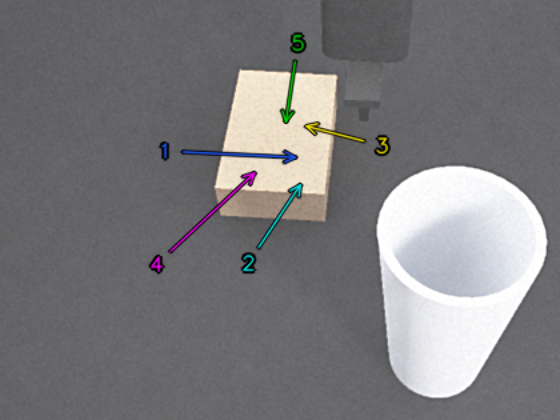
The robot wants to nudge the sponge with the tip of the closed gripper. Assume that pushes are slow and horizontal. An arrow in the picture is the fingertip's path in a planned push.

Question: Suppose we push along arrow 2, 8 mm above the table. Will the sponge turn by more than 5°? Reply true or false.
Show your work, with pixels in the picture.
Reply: The push goes from [258, 247] to [300, 185].
In the picture, it goes mostly up.
The center of mass is at [281, 142]. Projected to the push's height, it's at [281, 147].
The push's line passes right of the center of mass.
Pushing up, right of the center of mass, turns it counterclockwise.
Answer: true
